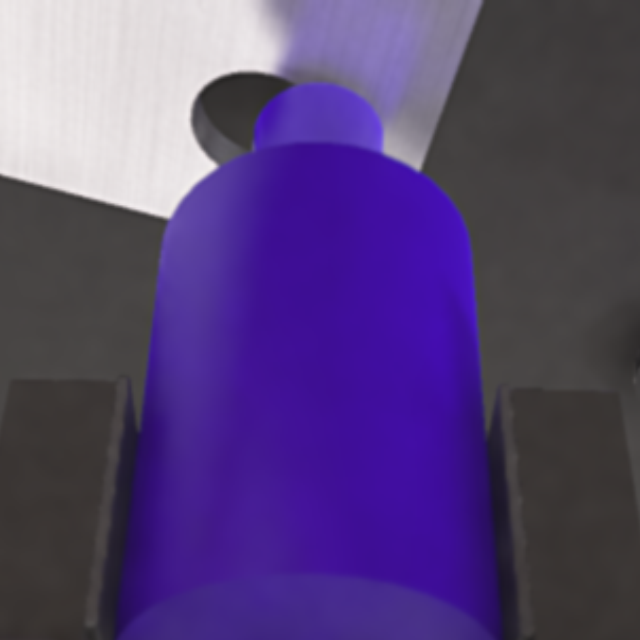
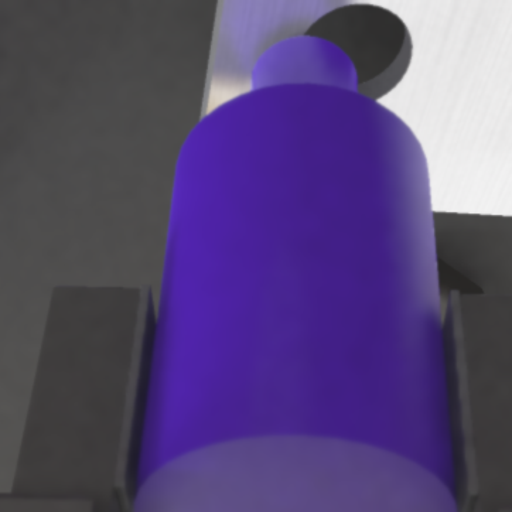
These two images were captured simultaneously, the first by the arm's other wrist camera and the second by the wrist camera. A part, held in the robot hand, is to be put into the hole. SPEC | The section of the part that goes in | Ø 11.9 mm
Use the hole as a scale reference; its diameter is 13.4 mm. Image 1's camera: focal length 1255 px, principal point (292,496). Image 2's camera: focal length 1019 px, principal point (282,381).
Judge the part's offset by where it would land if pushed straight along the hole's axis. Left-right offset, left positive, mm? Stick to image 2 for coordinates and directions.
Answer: 6.0 mm
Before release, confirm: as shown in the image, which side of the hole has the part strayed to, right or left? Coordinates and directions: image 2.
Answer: Left
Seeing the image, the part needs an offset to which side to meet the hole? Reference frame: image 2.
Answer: The right
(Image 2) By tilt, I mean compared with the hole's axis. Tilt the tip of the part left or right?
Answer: Left
